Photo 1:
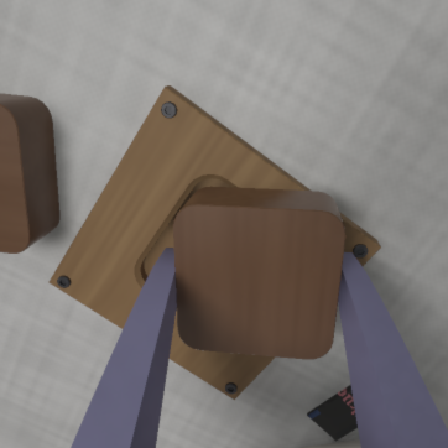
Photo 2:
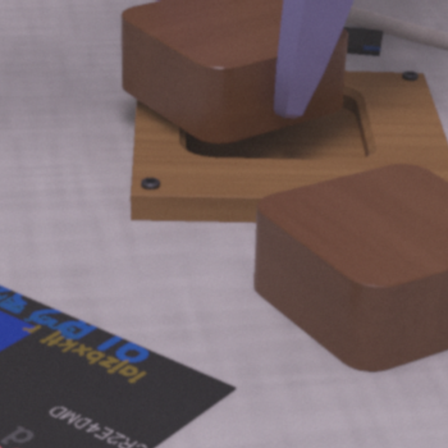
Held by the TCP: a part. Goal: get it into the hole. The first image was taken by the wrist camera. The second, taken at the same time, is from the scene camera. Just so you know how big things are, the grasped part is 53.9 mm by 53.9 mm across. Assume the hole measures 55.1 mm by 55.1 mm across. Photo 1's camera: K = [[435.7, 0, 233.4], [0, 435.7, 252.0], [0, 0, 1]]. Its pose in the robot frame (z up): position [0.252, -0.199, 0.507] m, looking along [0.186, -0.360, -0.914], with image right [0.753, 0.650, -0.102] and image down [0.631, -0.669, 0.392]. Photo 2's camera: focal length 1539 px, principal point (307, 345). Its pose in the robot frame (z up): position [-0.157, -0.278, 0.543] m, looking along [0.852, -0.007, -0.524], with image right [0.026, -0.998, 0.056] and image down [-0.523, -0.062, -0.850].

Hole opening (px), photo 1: (224, 267)
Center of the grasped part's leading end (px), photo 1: (260, 258)
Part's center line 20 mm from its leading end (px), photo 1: (256, 281)
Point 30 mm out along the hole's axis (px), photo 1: (213, 305)
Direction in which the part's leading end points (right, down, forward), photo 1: [0.13, -0.38, 0.92]
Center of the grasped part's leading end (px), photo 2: (231, 95)
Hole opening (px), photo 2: (275, 118)
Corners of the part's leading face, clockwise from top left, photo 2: (111, 83), (249, 49), (353, 108), (211, 148)
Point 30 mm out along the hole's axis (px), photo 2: (279, 25)
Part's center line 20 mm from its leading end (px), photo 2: (233, 35)
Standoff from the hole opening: 3.8 mm
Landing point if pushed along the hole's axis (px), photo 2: (231, 107)
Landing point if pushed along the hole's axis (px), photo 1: (261, 254)
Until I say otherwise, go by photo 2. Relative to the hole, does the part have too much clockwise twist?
No.
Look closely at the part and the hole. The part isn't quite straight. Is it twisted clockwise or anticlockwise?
anticlockwise
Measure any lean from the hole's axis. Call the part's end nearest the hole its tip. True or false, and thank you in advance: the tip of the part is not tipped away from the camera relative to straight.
False
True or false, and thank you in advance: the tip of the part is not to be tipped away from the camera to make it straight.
True
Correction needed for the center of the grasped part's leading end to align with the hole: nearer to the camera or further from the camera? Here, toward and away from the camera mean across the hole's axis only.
Nearer
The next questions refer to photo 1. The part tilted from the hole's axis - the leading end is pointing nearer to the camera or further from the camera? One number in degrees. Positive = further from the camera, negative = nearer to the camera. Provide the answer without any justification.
1
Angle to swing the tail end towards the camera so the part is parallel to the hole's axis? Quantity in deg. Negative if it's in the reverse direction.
-1
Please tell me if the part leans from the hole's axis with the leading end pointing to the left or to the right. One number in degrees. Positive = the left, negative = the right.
-1
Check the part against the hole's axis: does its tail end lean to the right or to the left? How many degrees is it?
Left, 1°
